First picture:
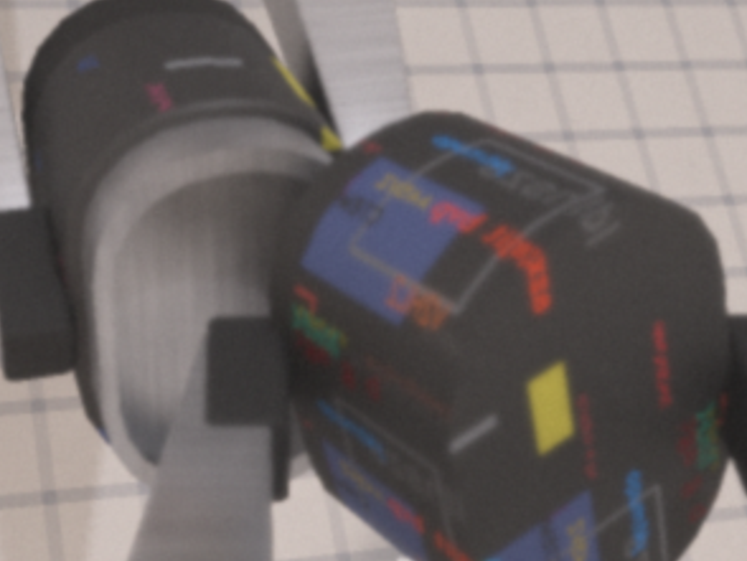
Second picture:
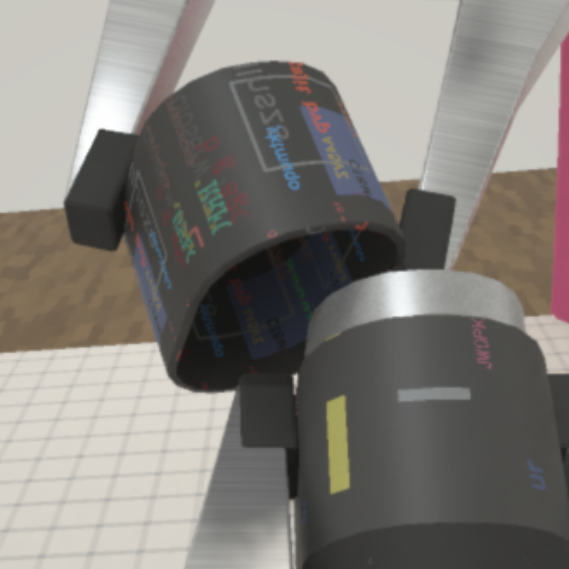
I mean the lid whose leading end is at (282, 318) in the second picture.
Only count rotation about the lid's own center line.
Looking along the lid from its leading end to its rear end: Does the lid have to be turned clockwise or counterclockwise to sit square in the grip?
counterclockwise
